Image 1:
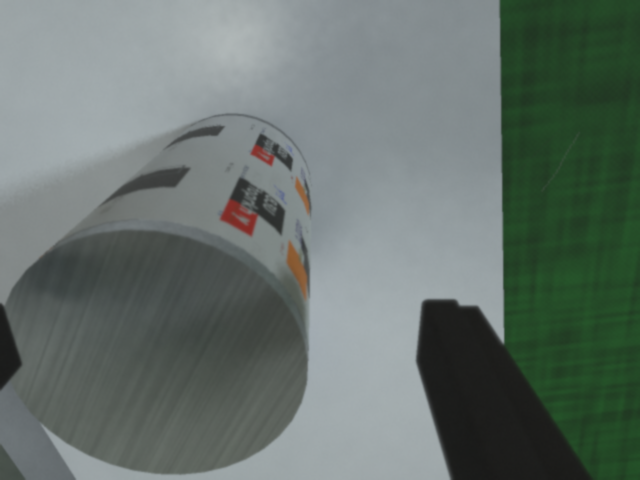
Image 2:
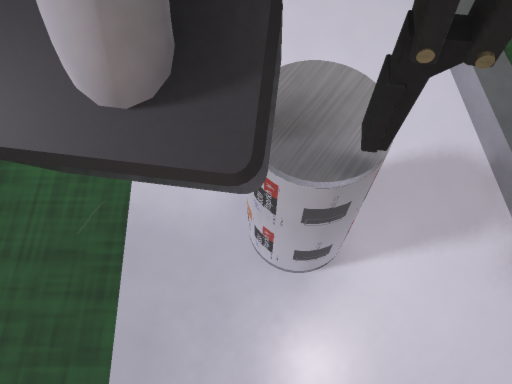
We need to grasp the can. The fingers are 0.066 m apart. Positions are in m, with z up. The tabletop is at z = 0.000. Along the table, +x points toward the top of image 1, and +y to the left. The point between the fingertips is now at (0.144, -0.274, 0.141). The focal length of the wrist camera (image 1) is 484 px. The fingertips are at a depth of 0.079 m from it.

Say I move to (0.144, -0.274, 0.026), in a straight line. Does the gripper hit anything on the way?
Yes

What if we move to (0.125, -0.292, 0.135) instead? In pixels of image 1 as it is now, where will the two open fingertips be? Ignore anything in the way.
(154, 398) and (498, 396)

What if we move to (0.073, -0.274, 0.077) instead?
(173, 395) and (364, 393)

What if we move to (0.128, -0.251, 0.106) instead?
(16, 305) and (290, 303)
